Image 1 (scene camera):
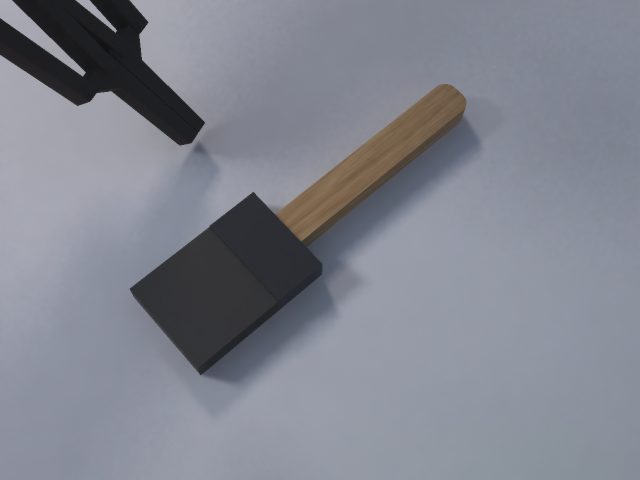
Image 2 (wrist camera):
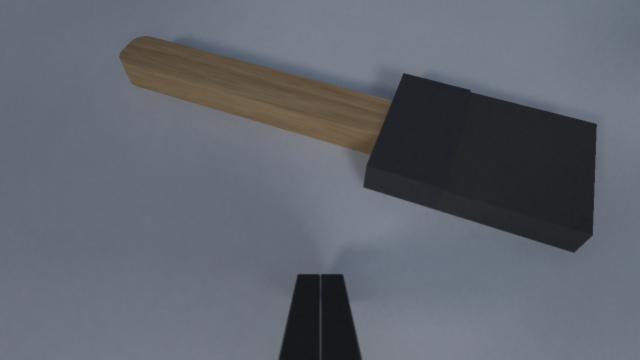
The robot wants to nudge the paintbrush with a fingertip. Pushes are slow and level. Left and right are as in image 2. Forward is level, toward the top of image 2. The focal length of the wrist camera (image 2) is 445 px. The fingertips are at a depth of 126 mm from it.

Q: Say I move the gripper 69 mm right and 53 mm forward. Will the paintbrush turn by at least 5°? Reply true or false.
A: true

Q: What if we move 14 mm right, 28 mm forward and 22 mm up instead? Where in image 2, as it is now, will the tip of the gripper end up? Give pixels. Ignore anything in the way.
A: [368, 167]
